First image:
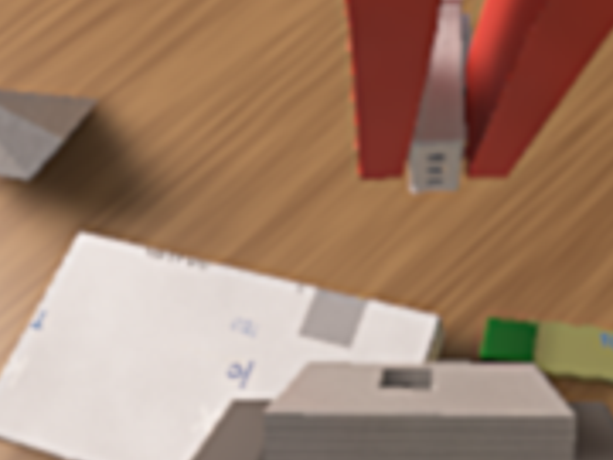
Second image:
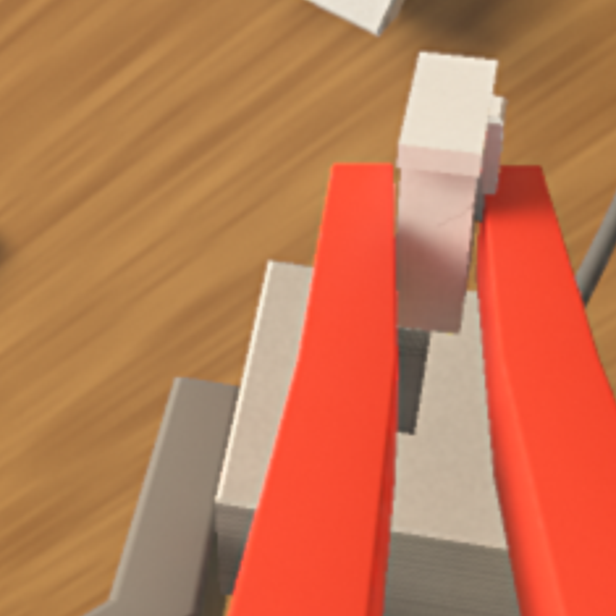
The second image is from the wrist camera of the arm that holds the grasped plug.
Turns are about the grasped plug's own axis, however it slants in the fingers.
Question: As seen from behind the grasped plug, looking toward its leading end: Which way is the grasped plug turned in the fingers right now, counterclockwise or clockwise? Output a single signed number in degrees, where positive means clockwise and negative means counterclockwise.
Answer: 7.8

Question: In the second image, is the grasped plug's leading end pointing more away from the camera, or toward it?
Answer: Away

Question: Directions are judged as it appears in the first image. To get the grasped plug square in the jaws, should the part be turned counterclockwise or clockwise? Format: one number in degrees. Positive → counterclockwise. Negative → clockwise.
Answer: -7.8

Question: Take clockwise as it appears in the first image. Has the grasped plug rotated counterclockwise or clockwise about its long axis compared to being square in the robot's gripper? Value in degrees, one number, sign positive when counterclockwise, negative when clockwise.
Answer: 7.8

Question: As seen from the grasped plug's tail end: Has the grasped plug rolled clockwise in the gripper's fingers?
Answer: Yes
